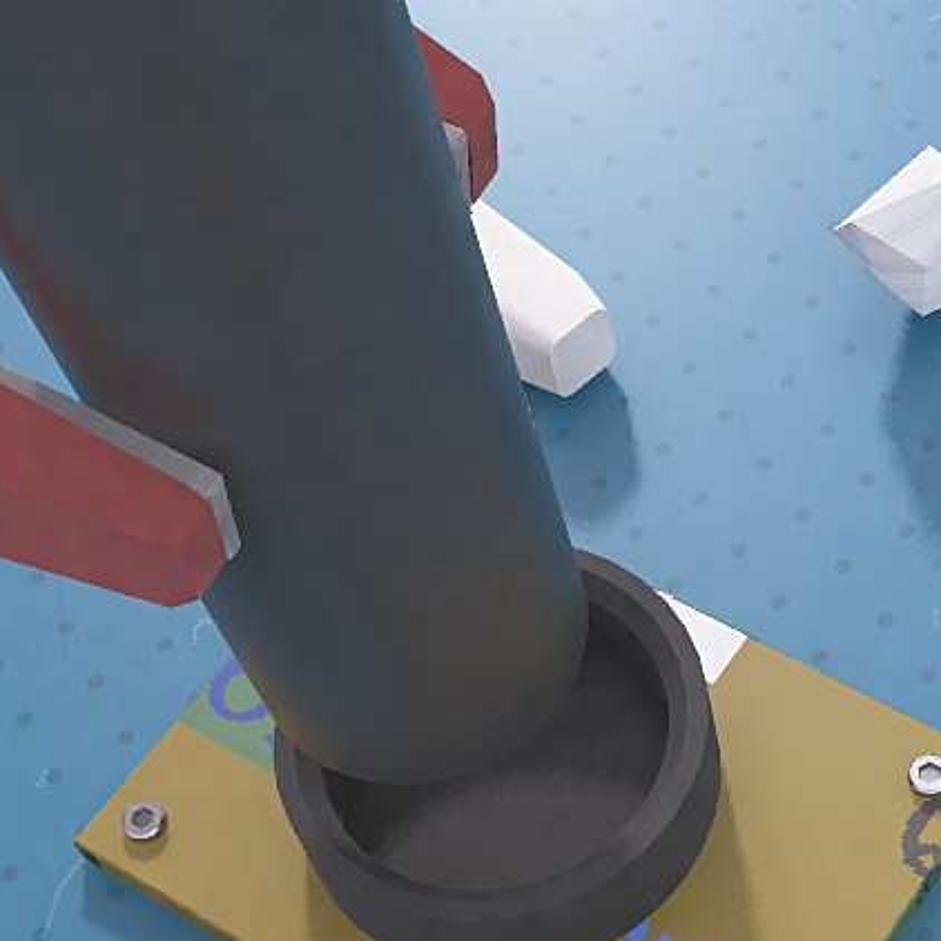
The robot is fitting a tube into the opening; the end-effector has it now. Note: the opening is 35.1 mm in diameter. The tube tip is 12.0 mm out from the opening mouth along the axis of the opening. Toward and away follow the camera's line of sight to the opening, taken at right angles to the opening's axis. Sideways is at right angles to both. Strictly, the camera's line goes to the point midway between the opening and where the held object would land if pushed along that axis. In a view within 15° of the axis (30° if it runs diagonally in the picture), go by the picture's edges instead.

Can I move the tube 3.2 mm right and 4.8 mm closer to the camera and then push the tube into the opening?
No. Swing the tube's top 4° farther from the camera, pivoting on its bottom. Then make that move, and push it straight in.
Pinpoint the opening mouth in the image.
(490, 721)
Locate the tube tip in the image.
(420, 630)
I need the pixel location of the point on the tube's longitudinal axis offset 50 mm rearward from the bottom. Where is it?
(286, 329)
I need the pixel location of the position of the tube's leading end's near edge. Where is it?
(472, 771)
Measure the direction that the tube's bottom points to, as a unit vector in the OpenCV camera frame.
[0.07, 0.46, 0.89]
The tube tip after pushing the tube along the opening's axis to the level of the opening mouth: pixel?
(445, 694)
